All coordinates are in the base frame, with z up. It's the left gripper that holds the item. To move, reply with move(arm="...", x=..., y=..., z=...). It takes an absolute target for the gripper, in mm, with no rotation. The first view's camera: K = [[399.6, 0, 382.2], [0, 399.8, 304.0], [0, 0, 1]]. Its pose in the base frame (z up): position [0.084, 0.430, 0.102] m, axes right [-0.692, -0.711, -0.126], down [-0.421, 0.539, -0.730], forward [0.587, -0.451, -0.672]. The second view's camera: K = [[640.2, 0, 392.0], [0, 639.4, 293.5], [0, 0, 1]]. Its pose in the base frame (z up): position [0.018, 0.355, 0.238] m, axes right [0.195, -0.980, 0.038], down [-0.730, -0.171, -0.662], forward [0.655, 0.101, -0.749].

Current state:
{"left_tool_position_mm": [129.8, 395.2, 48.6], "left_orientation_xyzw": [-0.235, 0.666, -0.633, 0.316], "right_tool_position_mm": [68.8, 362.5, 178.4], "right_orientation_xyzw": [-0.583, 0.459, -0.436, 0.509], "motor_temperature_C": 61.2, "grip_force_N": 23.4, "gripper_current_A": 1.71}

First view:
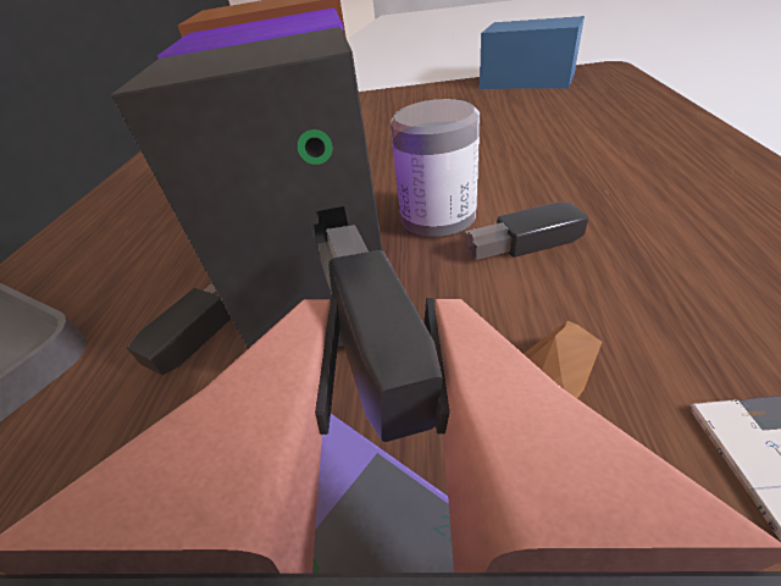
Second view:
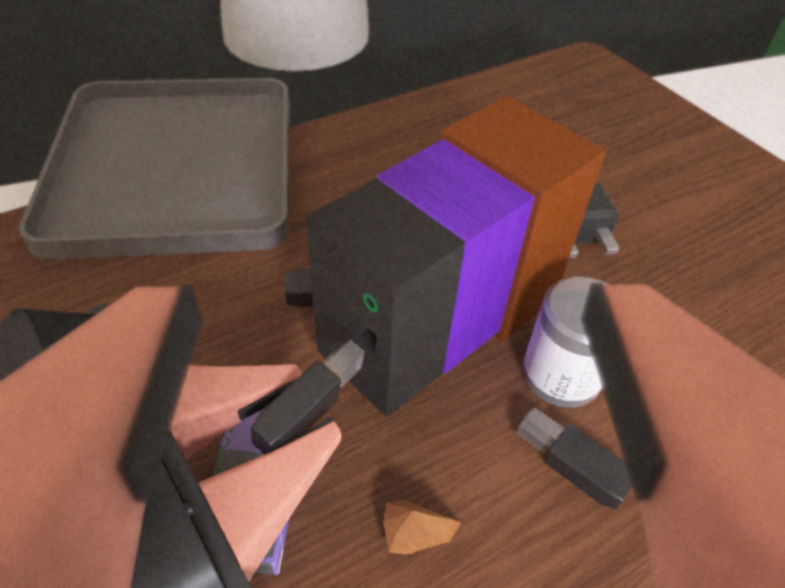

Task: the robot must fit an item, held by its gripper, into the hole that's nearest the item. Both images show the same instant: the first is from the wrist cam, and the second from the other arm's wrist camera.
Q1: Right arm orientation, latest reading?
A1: [-0.583, 0.459, -0.436, 0.509]

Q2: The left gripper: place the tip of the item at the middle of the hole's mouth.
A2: move(arm="left", x=136.6, y=391.8, z=49.3)

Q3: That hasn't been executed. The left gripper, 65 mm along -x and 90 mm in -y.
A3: move(arm="left", x=64.8, y=305.2, z=48.6)
